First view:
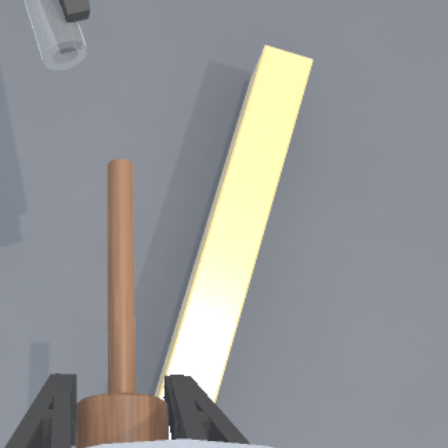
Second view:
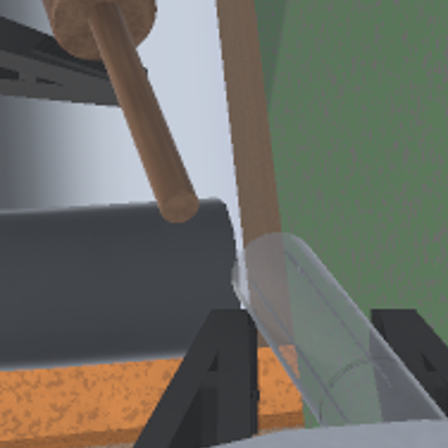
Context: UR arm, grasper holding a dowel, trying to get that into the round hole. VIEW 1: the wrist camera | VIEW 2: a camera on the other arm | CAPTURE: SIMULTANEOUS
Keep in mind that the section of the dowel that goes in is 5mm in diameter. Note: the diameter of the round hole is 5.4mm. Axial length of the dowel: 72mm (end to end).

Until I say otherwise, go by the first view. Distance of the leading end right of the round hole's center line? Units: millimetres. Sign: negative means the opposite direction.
3.7
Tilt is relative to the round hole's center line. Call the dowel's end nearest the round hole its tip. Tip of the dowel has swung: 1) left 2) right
2
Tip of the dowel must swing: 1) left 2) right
1
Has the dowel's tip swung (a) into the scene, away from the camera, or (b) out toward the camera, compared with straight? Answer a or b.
a
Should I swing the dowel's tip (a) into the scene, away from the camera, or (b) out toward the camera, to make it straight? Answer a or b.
b
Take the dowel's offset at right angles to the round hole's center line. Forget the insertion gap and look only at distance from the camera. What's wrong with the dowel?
Too close to the camera.
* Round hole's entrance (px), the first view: (65, 56)
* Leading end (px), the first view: (120, 165)
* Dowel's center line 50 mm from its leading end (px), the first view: (122, 421)
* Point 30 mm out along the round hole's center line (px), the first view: (105, 183)
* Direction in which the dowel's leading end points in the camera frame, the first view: [0.01, -0.95, 0.31]
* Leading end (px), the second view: (179, 206)
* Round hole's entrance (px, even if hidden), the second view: (274, 272)
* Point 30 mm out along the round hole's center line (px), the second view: (205, 177)
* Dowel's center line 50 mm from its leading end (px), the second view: (100, 5)
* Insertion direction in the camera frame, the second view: [0.26, 0.36, -0.89]
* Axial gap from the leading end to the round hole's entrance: 28.7 mm
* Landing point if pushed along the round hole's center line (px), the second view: (241, 302)
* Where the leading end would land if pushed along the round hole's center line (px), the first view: (80, 41)
